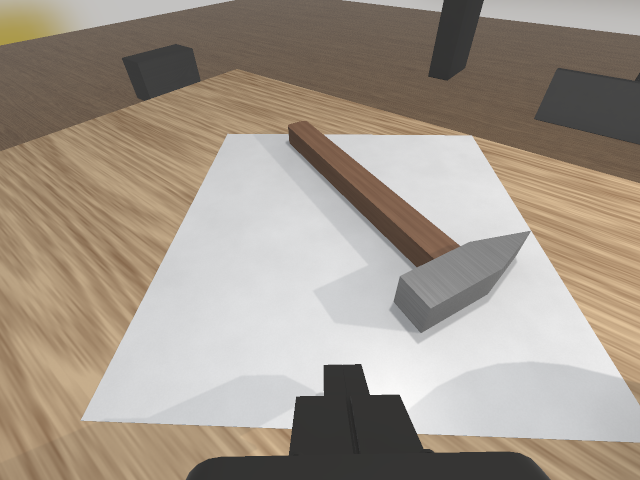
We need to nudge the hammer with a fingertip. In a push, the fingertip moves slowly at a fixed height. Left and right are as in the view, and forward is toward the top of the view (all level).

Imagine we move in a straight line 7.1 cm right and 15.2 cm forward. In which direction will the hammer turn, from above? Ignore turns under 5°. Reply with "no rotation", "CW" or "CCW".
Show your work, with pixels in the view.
The push goes from (342, 375) to (419, 191).
In the view, it goes mostly up.
The center of mass is at (441, 261).
The push's line passes left of the center of mass.
Pushing up, left of the center of mass, turns it clockwise.
Answer: CW

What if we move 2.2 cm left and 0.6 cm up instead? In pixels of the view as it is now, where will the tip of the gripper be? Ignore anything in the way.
(297, 370)

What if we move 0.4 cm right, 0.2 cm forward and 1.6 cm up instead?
(352, 355)

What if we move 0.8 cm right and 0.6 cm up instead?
(358, 370)
